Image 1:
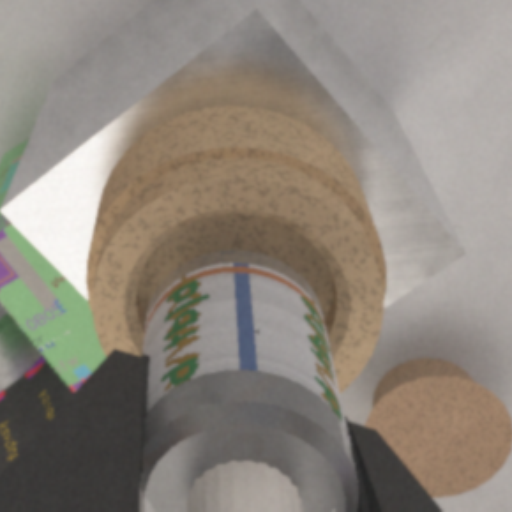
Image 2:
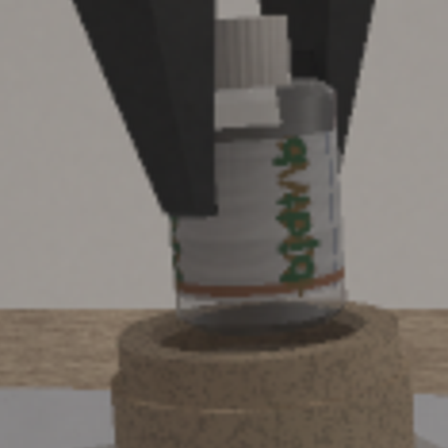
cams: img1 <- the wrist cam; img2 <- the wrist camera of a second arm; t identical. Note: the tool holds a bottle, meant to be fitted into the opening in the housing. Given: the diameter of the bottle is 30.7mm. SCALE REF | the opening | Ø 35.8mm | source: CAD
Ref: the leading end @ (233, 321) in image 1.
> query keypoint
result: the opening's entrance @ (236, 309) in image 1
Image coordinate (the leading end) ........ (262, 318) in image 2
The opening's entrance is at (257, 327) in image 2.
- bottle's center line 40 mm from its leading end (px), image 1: (243, 497)
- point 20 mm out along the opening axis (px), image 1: (241, 384)
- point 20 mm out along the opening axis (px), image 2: (250, 217)
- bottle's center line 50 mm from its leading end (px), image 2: (244, 38)
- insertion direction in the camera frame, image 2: [0.05, 0.98, 0.22]
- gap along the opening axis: 1.7 mm
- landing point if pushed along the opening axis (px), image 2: (263, 328)
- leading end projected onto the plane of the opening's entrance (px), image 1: (233, 315)
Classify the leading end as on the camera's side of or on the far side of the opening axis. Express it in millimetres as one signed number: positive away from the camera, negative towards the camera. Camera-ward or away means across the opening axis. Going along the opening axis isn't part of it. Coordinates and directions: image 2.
-0.9
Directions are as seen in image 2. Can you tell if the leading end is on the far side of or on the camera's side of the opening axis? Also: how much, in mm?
camera's side, 0.9 mm
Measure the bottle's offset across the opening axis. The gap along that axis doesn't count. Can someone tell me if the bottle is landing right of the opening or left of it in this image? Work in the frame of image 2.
It's landing right of it.
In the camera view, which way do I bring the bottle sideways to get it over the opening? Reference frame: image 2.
To the left
